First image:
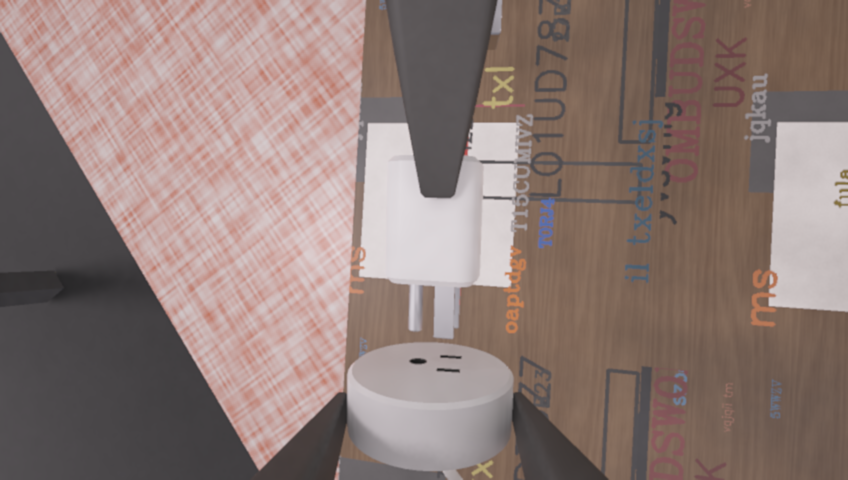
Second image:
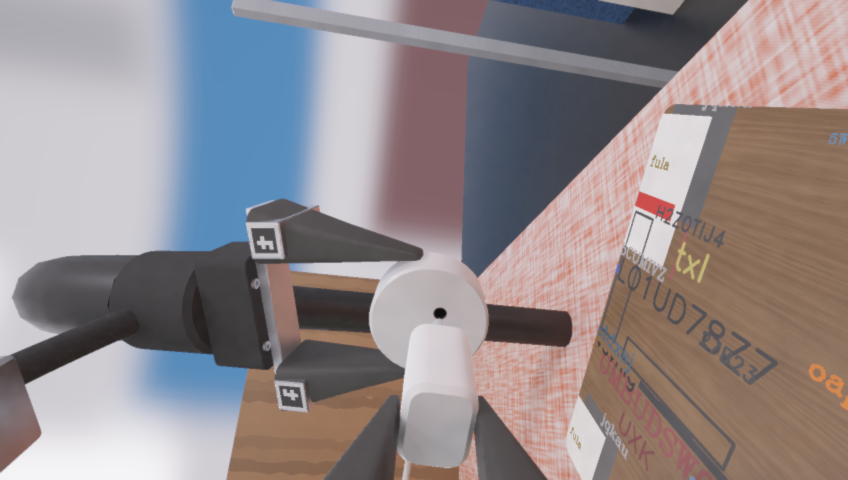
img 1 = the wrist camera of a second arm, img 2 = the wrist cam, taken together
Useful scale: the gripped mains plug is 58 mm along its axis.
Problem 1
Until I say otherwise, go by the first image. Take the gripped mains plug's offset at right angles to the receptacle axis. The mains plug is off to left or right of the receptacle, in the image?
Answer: Left
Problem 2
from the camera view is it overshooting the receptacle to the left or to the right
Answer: to the left
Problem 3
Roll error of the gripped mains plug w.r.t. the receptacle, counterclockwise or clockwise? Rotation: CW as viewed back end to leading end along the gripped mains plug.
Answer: clockwise
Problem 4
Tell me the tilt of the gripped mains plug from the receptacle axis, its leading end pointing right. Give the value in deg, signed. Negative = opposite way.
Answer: 0
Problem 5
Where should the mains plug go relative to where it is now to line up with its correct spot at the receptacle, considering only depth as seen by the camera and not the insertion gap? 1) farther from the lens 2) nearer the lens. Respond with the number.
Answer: 1
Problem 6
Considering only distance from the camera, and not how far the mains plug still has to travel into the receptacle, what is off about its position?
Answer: It is too close to the camera
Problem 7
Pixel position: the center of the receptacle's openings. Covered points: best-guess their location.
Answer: (434, 362)
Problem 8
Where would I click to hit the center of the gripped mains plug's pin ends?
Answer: (432, 331)
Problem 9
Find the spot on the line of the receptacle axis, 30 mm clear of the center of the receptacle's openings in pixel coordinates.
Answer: (437, 277)
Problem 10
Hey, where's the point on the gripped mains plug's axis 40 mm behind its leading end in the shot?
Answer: (435, 214)
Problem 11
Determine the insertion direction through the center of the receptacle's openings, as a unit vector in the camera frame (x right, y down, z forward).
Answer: [-0.02, 1.00, 0.09]
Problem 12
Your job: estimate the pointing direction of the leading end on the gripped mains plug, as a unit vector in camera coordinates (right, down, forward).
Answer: [-0.03, 1.00, 0.09]
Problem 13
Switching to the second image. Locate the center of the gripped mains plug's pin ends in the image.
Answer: (436, 335)
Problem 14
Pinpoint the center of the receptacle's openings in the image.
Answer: (439, 325)
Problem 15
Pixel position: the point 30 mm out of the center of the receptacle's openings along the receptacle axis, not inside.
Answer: (439, 361)
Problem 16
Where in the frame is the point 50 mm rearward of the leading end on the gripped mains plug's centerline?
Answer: (436, 412)
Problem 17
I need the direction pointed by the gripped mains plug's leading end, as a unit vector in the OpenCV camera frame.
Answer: [0.01, -0.30, 0.95]
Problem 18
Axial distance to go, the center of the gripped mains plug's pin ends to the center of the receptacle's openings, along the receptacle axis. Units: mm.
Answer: 11.4 mm
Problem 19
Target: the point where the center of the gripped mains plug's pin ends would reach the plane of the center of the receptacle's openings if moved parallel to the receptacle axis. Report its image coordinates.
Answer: (436, 322)
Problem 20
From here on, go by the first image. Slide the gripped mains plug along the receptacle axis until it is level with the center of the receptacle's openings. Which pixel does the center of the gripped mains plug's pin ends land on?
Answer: (431, 363)
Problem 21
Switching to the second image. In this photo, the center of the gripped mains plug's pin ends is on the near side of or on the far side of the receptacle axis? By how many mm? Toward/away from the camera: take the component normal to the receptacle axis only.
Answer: near side, 1.2 mm
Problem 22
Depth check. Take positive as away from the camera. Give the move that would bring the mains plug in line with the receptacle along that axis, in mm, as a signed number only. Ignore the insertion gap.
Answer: +1.2
